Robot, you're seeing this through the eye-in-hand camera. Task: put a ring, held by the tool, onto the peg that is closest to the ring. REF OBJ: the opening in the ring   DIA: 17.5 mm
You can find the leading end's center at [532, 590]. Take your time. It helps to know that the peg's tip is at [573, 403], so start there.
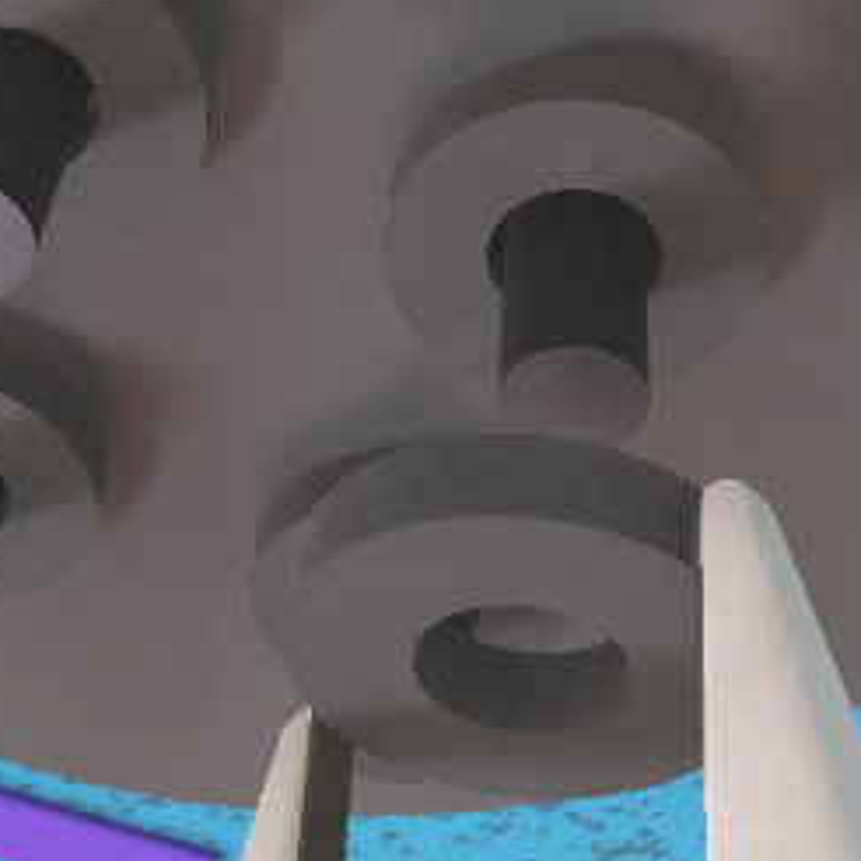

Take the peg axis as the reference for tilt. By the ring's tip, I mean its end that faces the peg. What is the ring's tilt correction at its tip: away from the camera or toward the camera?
The tip needs 4° away from the camera.

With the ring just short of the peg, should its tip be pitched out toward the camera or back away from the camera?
Back away from the camera

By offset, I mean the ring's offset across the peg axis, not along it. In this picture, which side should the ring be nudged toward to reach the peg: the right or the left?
It should be nudged toward the right.

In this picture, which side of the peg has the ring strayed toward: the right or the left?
It has strayed toward the left.

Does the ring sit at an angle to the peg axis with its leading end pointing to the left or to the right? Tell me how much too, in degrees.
4° right

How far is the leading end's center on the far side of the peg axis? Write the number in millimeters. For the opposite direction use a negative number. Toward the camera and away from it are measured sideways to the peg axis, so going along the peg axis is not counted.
-4

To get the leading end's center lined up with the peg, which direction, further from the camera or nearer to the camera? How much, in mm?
4 mm further
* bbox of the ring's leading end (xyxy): [299, 430, 770, 721]
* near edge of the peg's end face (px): [575, 346]
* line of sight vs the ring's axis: 53°
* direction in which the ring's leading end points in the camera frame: [0.07, -0.77, 0.64]
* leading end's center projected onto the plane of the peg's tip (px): [538, 373]
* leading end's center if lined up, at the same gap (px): [571, 619]
